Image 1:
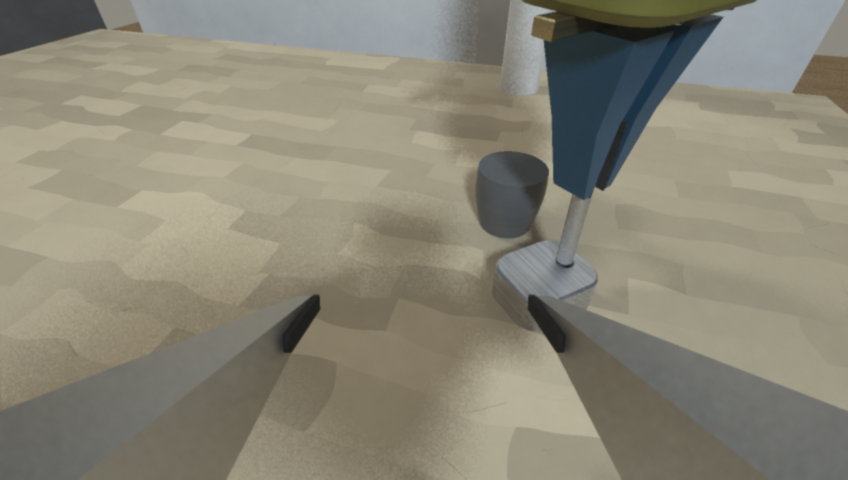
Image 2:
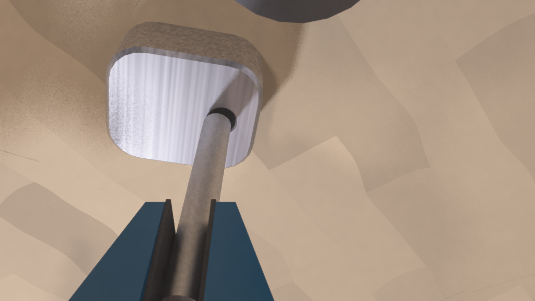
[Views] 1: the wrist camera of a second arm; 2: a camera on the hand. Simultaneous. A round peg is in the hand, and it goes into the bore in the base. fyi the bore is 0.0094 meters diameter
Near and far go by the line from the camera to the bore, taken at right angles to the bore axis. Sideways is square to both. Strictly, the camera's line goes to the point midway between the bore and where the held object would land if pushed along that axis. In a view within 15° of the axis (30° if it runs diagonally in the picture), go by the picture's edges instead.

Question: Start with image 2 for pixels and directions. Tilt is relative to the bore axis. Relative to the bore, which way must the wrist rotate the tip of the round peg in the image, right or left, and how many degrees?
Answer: Left, 2 degrees
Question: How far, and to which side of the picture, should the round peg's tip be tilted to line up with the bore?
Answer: 2° to the left
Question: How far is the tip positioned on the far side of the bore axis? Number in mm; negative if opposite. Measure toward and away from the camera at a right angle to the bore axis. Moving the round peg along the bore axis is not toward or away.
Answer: 0
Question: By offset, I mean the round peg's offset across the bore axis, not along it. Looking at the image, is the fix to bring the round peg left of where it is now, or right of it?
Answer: The fix is to bring it right.
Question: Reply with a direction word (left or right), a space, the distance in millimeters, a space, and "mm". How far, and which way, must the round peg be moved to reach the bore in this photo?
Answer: right 1 mm
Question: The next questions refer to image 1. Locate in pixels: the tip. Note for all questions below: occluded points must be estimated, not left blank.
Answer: [564, 259]
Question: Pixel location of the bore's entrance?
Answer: [564, 261]
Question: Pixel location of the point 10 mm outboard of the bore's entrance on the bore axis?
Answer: [568, 248]
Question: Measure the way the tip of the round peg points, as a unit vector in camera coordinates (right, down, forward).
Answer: [0.02, 0.75, 0.66]
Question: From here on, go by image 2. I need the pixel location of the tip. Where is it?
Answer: [216, 125]
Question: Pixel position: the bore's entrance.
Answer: [221, 120]
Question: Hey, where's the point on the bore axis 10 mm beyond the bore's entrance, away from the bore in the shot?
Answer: [219, 137]
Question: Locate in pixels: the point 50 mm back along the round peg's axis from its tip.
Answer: [194, 236]
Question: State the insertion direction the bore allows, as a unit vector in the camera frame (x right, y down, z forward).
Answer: [0.00, -0.58, 0.82]
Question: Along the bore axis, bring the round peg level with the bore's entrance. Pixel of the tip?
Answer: [217, 120]
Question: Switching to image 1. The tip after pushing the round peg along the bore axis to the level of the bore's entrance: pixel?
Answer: [563, 262]
